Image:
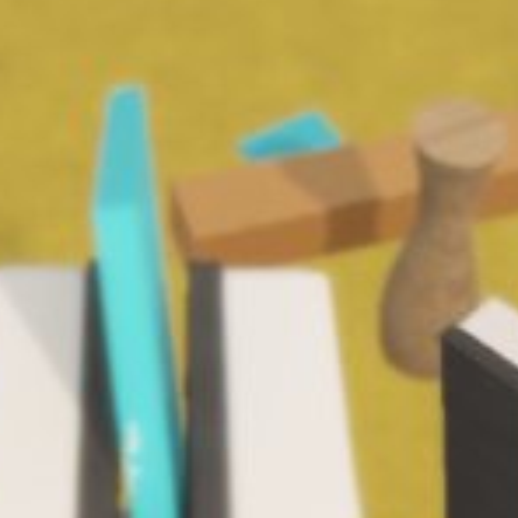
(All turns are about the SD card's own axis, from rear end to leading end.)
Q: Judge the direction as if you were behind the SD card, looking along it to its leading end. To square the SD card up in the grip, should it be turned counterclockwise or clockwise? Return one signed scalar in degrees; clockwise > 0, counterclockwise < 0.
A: 7
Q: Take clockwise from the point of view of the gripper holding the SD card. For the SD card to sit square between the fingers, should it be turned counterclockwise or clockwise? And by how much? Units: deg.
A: clockwise, 7°
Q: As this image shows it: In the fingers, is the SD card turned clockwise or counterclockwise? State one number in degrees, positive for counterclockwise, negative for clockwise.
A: 7
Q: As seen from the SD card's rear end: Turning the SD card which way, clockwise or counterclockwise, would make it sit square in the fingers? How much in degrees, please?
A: clockwise, 7°
